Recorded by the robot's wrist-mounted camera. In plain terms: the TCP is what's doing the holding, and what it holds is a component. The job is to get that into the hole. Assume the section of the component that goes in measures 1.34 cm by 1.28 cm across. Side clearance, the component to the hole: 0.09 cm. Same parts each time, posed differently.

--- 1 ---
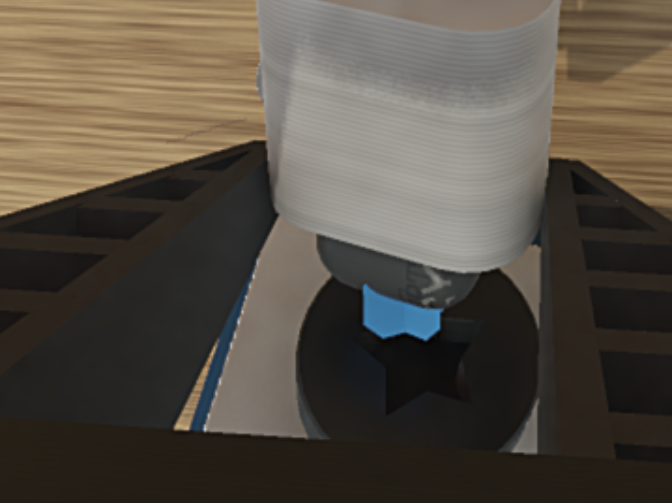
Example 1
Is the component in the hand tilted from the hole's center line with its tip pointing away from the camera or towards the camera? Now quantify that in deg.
towards, 20°
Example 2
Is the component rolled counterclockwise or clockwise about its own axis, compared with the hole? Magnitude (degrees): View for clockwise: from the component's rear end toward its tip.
clockwise, 14°
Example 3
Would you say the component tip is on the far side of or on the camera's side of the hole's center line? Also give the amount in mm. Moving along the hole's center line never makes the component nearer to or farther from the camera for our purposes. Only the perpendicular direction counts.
far side, 1 mm
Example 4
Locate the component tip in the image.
(407, 317)

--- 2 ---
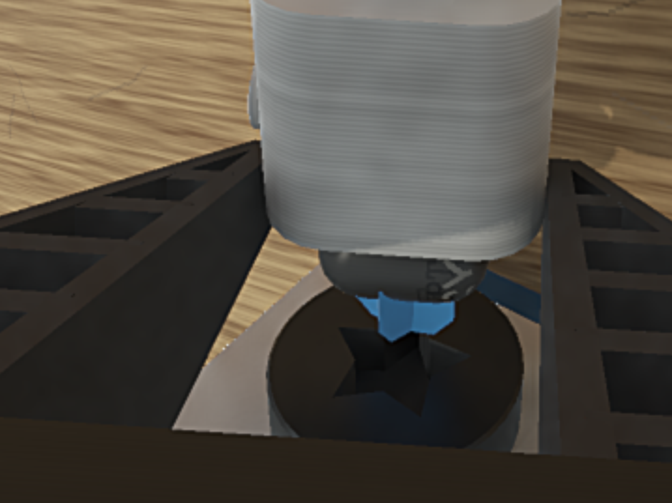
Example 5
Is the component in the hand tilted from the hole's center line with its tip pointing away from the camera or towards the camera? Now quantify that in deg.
away, 1°
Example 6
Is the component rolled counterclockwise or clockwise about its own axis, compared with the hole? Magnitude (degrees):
counterclockwise, 28°
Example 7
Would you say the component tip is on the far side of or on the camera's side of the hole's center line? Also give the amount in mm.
far side, 2 mm
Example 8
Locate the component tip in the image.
(407, 316)

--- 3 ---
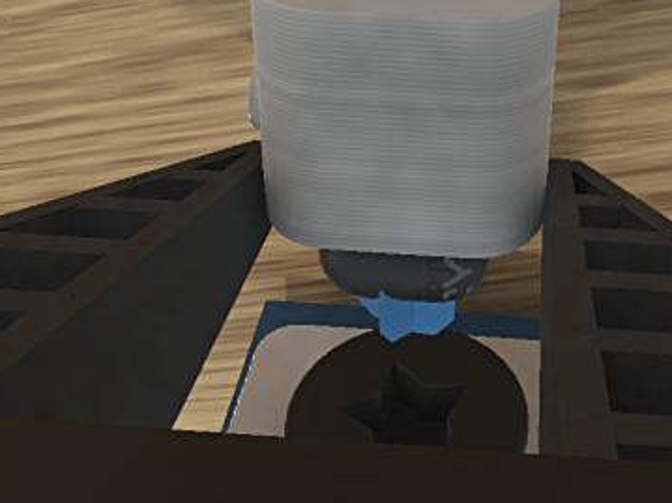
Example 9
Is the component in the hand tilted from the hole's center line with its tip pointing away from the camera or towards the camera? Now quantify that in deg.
0°
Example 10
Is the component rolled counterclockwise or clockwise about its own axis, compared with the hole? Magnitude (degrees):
0°
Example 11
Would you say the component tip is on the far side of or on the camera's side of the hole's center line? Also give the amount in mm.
0 mm
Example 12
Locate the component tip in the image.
(408, 317)

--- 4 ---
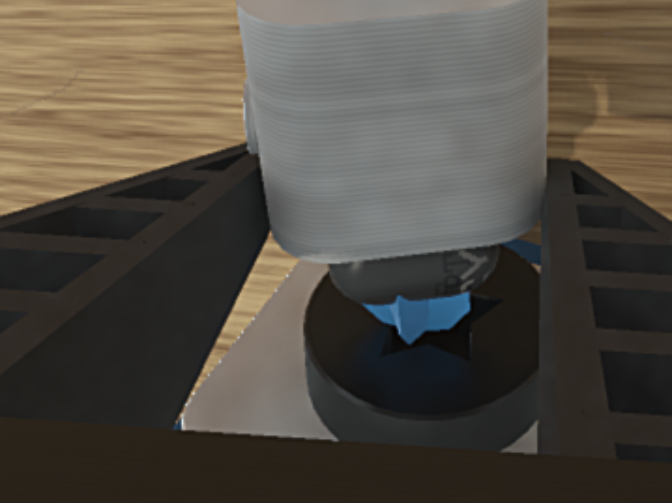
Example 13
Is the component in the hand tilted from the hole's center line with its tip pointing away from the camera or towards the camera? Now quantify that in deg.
0°
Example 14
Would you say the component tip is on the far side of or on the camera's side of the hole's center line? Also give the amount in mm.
camera's side, 1 mm
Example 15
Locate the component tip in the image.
(418, 316)

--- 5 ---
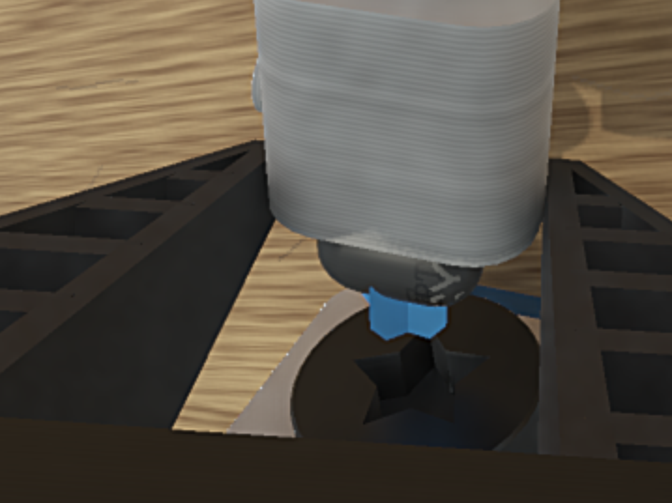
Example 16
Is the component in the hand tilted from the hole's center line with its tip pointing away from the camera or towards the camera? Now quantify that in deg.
away, 5°
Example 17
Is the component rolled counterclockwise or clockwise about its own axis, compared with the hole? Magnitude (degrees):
counterclockwise, 9°
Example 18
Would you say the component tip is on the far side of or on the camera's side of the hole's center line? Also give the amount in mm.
far side, 2 mm
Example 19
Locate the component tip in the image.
(408, 317)

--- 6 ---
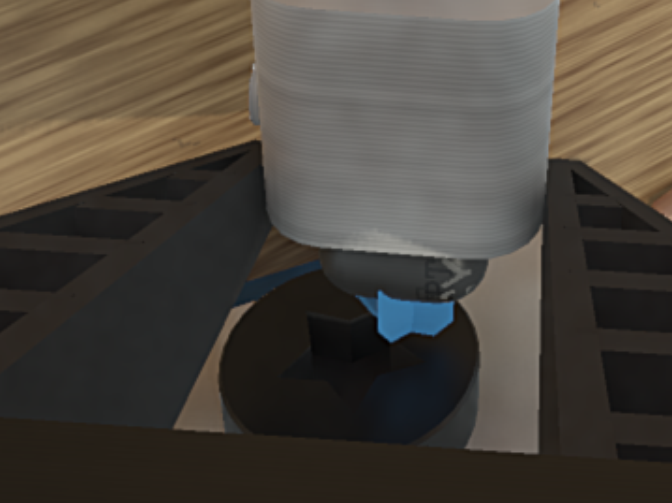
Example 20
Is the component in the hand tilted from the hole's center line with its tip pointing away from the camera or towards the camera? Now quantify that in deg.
0°
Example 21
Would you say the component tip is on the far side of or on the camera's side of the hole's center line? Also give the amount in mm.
far side, 1 mm
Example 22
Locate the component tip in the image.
(408, 317)

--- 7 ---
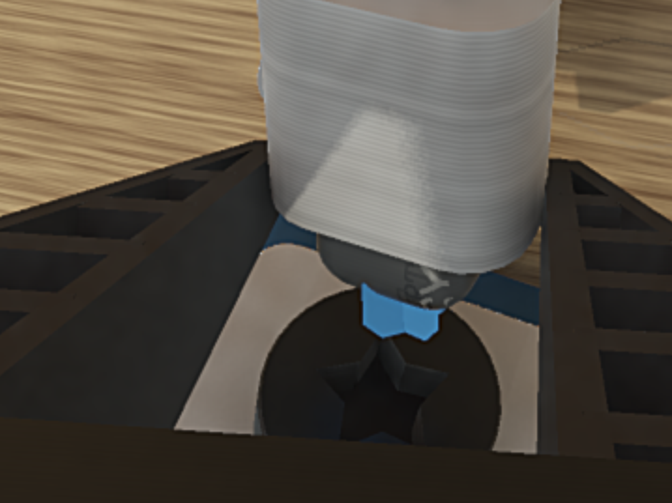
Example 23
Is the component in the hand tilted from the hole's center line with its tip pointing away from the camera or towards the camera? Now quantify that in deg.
towards, 12°
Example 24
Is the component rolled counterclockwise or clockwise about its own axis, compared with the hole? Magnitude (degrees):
clockwise, 9°
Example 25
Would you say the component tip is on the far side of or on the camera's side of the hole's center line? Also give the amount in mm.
far side, 3 mm
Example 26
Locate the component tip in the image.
(407, 317)
